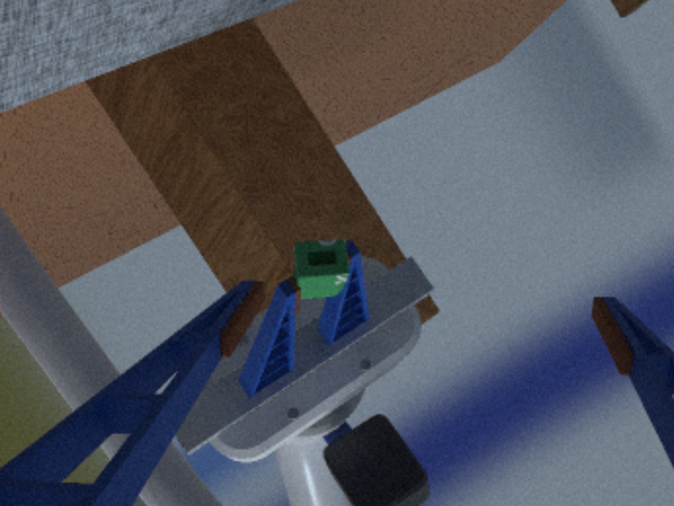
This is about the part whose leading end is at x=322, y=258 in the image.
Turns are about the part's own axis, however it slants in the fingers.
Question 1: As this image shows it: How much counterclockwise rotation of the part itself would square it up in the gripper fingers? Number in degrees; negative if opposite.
+28.1

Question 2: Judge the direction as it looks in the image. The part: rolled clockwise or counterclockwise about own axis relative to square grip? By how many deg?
Clockwise, 28.1°
